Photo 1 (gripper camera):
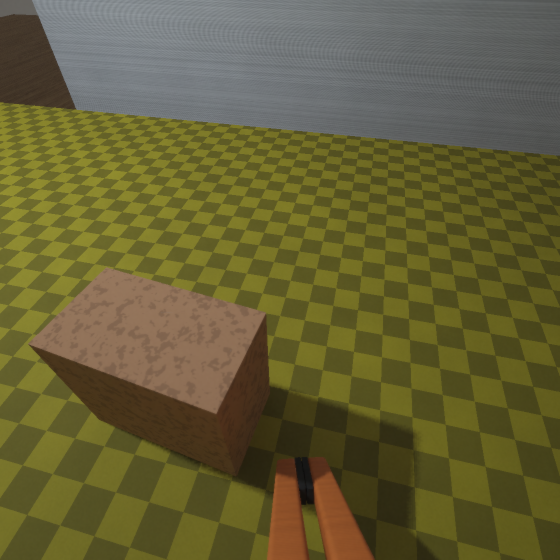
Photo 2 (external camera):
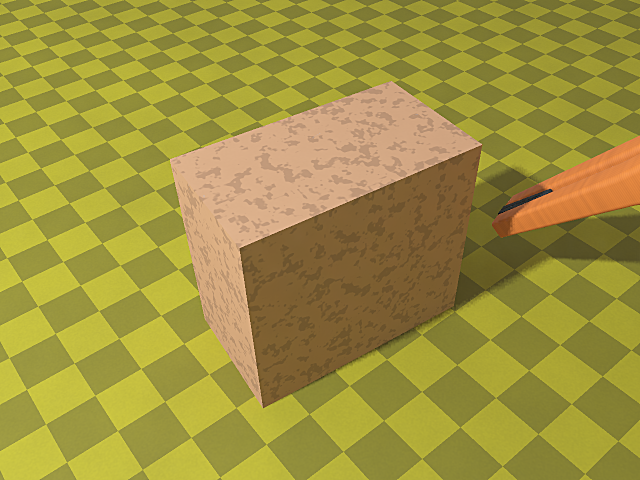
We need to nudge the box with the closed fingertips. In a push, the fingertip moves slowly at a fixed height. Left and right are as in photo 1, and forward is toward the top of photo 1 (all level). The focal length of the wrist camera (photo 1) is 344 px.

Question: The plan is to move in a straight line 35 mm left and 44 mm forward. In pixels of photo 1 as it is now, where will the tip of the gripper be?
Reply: (224, 362)

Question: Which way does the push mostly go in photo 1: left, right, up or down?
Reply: up

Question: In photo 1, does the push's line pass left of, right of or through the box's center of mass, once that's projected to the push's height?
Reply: Right of it

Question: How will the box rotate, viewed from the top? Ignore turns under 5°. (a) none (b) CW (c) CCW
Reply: c

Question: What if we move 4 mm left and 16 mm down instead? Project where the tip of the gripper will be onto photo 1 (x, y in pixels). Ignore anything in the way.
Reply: (288, 476)

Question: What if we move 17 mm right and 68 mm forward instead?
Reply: (327, 321)
